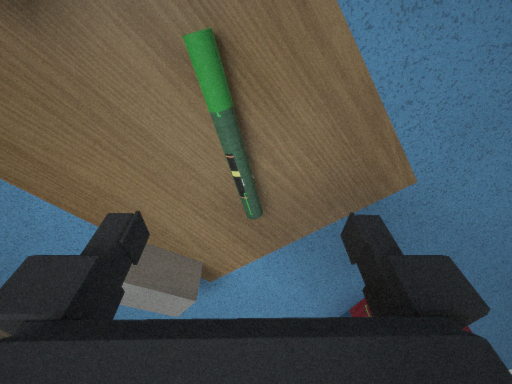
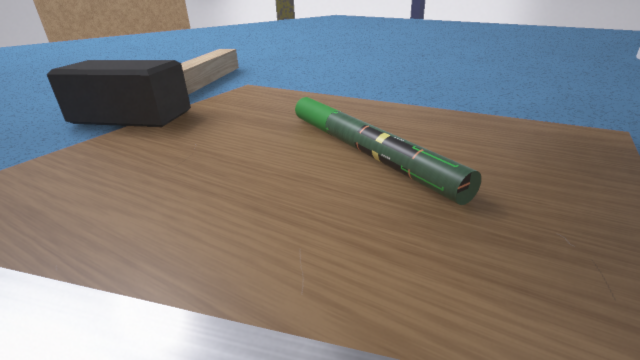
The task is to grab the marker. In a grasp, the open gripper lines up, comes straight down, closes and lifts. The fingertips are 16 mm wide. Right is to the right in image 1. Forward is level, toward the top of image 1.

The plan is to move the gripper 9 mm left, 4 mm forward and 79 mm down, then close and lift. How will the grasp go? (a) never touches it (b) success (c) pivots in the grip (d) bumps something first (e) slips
b
